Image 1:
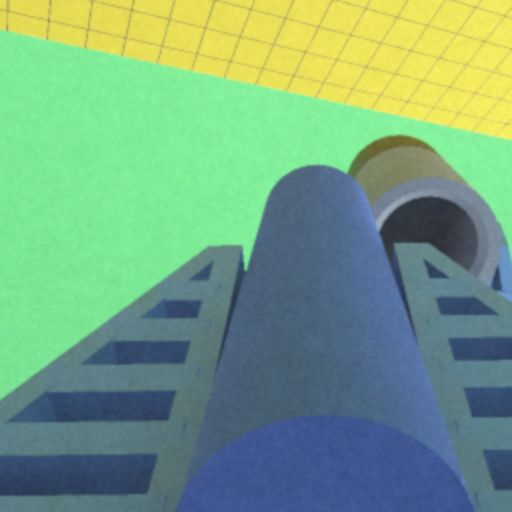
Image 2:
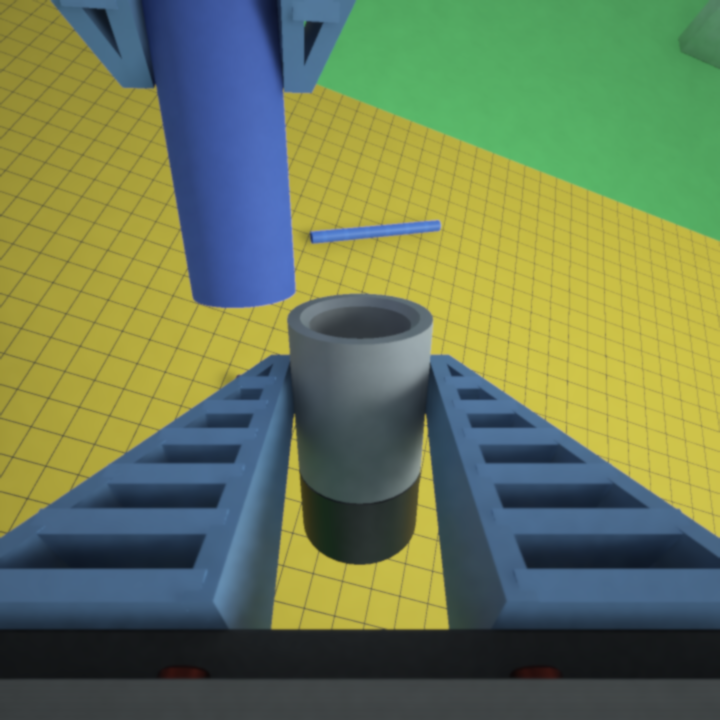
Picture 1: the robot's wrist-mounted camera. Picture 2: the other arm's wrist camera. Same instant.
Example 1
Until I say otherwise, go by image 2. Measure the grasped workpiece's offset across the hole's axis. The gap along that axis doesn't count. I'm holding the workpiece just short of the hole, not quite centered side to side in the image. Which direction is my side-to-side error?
Leftward.

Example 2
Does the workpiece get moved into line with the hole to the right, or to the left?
right

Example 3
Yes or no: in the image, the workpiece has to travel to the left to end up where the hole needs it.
No

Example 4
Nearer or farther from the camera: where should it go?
nearer

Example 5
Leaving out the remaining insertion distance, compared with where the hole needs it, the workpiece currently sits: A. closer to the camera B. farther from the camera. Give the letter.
B

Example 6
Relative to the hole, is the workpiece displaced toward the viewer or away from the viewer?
Away from the viewer
